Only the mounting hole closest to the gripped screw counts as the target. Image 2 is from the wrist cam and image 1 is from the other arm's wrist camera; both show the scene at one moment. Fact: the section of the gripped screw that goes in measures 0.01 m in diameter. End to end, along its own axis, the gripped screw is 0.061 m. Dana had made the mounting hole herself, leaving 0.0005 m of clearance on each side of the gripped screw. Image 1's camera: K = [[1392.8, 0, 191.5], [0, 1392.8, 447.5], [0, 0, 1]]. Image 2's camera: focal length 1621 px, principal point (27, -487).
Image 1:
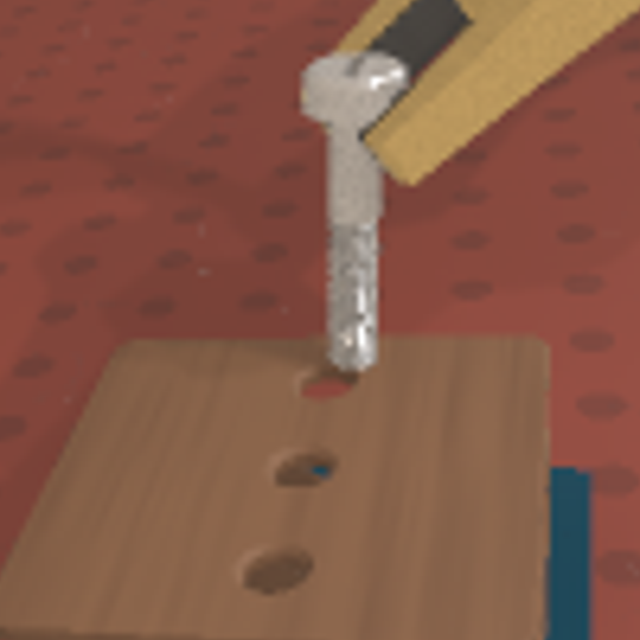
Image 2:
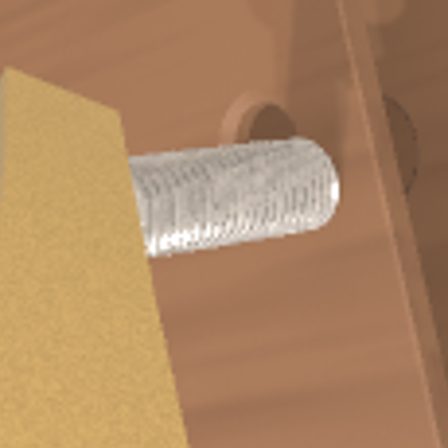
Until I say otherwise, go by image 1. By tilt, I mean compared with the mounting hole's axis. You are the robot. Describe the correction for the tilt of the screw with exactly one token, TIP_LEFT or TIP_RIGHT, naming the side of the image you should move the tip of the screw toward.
TIP_RIGHT
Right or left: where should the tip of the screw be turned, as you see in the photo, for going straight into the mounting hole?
right
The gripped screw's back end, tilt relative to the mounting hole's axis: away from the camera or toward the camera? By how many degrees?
Away, 3 degrees
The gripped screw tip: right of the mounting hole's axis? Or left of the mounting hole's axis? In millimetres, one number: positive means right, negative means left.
6
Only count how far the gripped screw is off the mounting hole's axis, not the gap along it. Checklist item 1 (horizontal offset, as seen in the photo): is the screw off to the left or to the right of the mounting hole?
Right
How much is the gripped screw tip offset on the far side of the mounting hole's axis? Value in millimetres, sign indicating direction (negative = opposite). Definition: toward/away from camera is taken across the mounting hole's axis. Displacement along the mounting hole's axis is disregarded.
6
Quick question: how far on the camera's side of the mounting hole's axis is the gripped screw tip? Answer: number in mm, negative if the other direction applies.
-6
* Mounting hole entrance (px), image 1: (325, 380)
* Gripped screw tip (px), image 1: (354, 359)
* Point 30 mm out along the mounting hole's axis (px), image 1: (310, 250)
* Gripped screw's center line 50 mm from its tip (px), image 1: (354, 125)
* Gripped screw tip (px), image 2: (306, 183)
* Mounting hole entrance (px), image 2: (258, 150)
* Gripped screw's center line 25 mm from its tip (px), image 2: (154, 204)
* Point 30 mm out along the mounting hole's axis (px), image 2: (59, 155)
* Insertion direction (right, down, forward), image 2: [0.80, 0.20, 0.56]
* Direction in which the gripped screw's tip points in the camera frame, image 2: [0.75, 0.18, 0.64]
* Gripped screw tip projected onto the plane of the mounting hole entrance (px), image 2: (310, 183)
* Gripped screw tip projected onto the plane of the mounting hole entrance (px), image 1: (354, 361)
